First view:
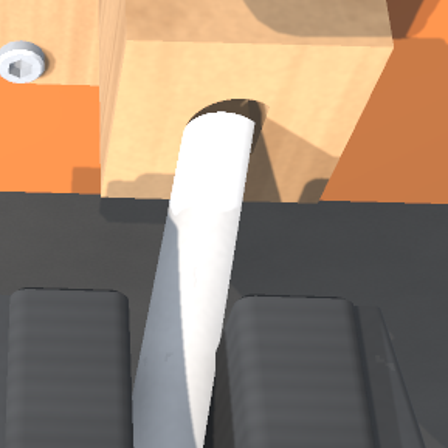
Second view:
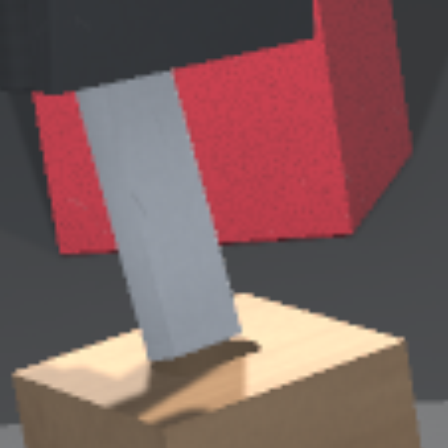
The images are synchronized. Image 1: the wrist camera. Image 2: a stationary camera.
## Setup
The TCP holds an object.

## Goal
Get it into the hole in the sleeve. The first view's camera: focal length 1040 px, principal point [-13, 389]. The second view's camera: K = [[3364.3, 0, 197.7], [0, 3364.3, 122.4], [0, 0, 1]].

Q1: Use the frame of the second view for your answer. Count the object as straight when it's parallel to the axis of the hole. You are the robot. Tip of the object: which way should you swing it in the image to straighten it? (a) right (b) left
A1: b
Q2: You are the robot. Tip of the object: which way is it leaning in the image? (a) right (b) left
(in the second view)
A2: a
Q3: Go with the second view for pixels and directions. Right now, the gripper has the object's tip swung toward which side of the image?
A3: Right
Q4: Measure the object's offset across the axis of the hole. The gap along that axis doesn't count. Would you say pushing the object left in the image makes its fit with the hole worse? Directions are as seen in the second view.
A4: Yes
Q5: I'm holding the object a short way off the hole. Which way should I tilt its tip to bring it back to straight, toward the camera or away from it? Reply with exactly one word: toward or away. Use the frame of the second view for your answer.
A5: away
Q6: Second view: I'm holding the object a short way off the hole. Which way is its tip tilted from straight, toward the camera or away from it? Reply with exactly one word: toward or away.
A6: toward
